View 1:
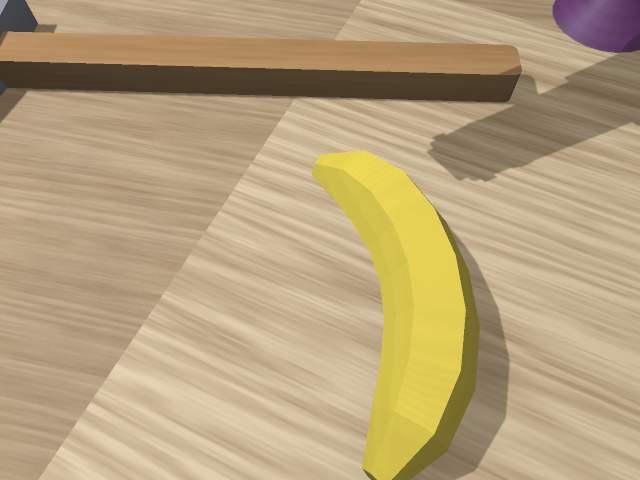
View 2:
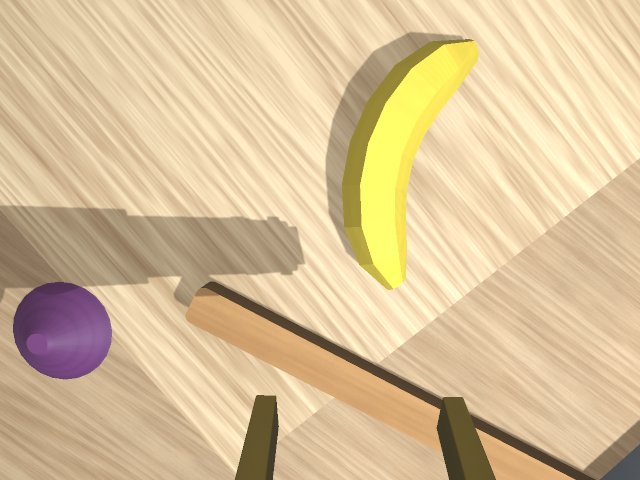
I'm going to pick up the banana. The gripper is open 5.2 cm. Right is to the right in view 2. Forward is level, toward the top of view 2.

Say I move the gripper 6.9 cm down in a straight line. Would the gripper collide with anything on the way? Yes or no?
No
